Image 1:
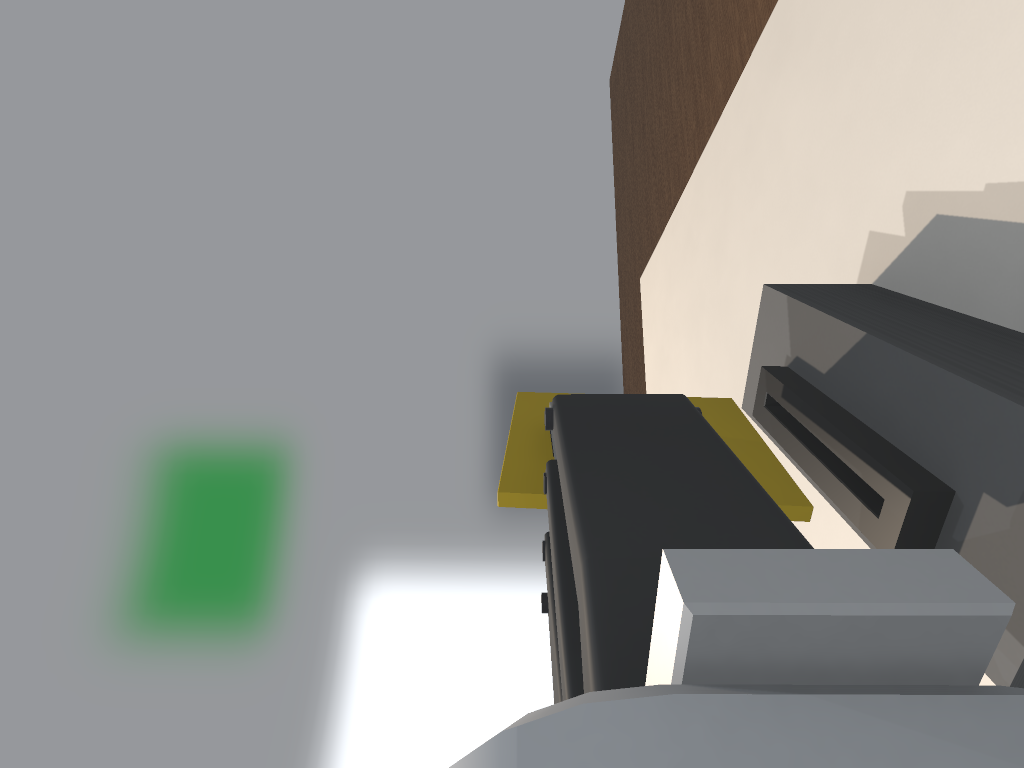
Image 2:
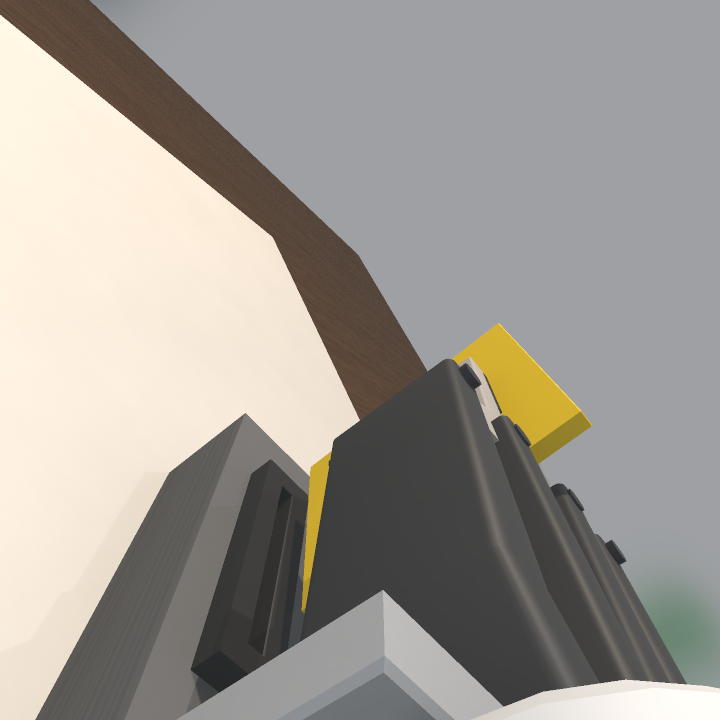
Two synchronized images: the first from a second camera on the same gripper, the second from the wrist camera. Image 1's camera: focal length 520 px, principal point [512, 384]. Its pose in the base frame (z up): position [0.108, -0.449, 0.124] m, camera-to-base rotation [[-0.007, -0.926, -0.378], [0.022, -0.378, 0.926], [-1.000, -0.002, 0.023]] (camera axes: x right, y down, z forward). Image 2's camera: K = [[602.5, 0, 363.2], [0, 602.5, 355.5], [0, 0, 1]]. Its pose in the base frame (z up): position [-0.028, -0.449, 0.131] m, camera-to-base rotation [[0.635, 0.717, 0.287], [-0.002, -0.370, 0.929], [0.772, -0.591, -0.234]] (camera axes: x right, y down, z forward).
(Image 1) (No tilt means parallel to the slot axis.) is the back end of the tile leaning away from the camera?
yes
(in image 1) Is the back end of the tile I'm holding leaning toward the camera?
No.
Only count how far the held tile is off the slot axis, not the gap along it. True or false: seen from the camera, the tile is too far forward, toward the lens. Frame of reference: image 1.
True
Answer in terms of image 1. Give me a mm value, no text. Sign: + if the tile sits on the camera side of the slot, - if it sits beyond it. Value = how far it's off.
1
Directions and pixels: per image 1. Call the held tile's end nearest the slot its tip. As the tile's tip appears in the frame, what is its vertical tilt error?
Tip tilted down
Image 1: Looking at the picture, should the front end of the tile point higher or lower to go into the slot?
higher
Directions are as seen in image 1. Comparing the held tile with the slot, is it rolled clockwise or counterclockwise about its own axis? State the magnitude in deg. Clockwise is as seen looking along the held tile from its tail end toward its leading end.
0.0°
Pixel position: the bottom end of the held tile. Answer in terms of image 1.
[764, 448]
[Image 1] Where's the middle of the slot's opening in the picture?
[811, 443]
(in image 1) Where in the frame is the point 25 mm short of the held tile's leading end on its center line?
[668, 444]
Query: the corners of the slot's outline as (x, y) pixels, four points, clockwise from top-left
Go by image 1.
[766, 392], [883, 499], [878, 517], [764, 405]
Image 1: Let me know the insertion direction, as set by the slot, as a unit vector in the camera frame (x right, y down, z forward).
[1.00, 0.00, -0.02]
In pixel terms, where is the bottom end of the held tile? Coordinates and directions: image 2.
[311, 531]
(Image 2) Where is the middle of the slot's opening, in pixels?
[274, 555]
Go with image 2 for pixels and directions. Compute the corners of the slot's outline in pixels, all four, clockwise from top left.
[282, 485], [292, 495], [263, 654], [248, 642]
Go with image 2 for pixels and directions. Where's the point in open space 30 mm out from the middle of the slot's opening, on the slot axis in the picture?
[364, 493]
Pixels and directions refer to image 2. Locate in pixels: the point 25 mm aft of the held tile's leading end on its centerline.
[389, 473]
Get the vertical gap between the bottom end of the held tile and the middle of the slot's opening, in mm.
13
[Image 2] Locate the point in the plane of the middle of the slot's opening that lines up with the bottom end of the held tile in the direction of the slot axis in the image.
[272, 558]
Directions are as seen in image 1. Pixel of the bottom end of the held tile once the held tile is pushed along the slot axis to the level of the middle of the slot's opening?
[814, 448]
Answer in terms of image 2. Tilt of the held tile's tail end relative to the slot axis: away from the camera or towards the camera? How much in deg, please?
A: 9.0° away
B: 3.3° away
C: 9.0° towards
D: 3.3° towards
B
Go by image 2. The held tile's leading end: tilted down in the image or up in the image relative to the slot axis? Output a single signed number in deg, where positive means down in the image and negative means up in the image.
1.6
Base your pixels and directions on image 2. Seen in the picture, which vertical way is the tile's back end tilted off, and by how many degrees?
Up, 1.6°
